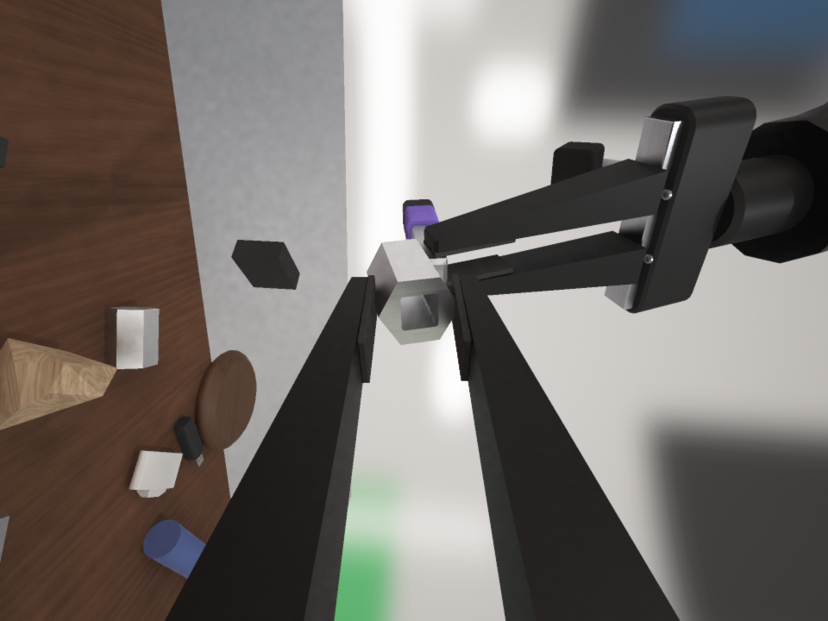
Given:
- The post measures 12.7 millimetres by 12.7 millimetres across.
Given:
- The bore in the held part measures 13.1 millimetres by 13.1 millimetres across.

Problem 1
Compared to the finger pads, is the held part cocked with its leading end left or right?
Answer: Left
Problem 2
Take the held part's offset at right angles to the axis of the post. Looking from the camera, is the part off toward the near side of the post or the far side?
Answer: Near side
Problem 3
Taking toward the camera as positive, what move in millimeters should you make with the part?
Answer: -7.7 mm
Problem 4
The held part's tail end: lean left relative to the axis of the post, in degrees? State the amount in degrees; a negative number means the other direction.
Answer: -8
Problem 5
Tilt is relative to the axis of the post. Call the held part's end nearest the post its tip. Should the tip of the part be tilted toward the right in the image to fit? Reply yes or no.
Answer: yes
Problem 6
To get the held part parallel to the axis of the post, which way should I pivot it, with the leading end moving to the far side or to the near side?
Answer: Near side
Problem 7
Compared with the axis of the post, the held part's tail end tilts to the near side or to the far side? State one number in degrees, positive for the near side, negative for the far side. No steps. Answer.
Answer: 2
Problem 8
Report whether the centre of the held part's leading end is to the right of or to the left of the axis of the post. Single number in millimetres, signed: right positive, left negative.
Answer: -13.7
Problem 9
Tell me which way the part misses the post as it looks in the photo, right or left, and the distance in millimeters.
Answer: Left, 13.7 millimeters
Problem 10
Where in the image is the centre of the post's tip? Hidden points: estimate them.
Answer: [433, 273]
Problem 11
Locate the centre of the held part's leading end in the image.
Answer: [400, 267]
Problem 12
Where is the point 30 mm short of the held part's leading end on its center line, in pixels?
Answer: [414, 300]
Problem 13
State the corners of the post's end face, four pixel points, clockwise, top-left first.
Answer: [421, 263], [445, 262], [445, 283], [421, 284]
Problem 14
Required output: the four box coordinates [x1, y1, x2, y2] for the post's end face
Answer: [421, 262, 445, 284]
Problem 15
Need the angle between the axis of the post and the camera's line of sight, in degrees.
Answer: 29 degrees
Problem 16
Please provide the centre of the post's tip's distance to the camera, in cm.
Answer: 17.9 cm
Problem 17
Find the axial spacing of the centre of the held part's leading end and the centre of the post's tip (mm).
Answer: 3.4 mm
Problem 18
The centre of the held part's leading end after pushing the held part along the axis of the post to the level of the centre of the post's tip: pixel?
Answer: [399, 264]
